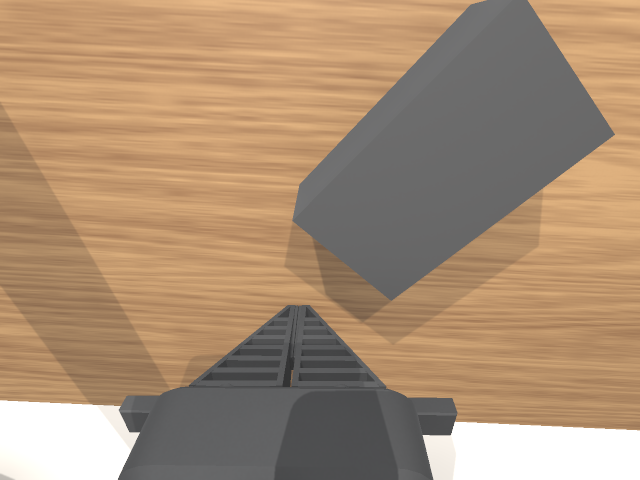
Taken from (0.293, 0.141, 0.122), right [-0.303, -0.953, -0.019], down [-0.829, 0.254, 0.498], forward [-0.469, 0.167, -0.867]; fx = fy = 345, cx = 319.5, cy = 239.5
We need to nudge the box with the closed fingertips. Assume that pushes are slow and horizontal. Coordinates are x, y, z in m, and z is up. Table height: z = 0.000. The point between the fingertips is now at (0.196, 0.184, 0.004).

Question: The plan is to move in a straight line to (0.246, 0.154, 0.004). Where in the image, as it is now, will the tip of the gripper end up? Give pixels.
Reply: (330, 194)

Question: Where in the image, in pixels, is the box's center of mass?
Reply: (427, 164)

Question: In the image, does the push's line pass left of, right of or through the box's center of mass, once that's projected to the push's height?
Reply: Left of it

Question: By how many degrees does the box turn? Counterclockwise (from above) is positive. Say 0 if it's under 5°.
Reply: -10
